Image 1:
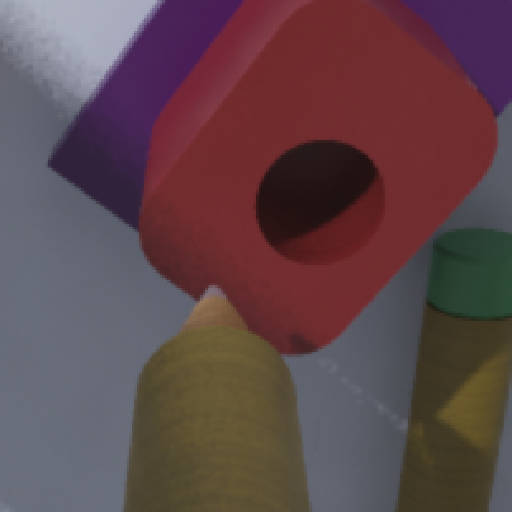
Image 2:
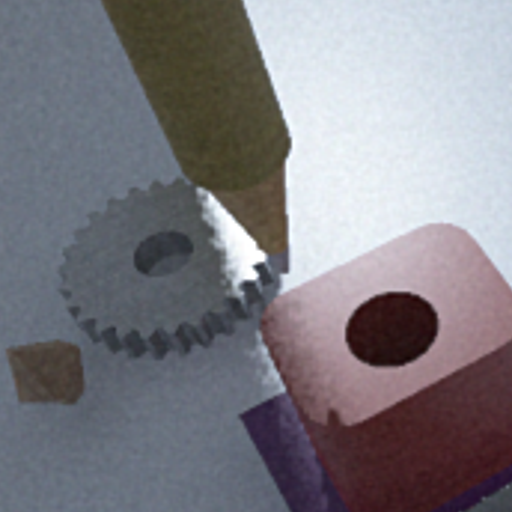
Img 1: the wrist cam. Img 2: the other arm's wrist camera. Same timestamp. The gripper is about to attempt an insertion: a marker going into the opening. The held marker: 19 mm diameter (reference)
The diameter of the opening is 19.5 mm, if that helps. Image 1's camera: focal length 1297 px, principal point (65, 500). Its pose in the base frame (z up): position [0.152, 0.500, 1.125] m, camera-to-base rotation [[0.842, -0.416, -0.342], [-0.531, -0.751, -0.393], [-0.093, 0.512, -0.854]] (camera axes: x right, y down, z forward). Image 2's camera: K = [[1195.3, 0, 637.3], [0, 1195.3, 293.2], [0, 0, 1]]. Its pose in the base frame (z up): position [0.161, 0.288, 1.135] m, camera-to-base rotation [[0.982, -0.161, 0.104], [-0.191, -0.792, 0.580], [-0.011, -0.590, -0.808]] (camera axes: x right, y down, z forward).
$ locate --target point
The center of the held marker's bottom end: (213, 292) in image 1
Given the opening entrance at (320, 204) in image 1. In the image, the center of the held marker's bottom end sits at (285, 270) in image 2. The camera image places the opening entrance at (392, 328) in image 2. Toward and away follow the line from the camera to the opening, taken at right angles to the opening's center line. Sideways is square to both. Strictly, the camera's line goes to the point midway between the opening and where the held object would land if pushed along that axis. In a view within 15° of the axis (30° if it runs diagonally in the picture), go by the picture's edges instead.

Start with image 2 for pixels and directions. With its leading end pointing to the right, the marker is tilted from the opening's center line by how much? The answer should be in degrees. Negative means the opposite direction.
0

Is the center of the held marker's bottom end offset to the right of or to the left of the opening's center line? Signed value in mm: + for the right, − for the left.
-16

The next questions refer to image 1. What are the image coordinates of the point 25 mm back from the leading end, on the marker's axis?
(214, 367)

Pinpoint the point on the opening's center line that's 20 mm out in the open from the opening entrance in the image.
(330, 250)

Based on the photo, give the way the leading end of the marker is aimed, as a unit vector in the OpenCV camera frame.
[0.09, -0.51, 0.85]

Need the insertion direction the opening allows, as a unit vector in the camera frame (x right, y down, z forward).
[0.09, -0.51, 0.85]

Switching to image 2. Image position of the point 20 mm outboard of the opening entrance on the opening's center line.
(373, 270)

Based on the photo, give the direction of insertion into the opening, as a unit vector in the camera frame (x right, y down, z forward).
[0.01, 0.59, 0.81]

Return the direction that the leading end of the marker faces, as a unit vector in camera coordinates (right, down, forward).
[0.01, 0.59, 0.81]

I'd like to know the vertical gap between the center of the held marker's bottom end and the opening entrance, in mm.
21

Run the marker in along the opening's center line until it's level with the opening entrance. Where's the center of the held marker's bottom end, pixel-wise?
(310, 330)

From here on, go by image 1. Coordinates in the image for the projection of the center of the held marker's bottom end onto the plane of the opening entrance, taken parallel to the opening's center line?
(213, 242)

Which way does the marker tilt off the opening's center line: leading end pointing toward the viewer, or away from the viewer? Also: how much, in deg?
0 deg

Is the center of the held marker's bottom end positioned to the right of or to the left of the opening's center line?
Left

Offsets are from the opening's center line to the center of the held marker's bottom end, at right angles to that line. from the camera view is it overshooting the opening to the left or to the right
to the left
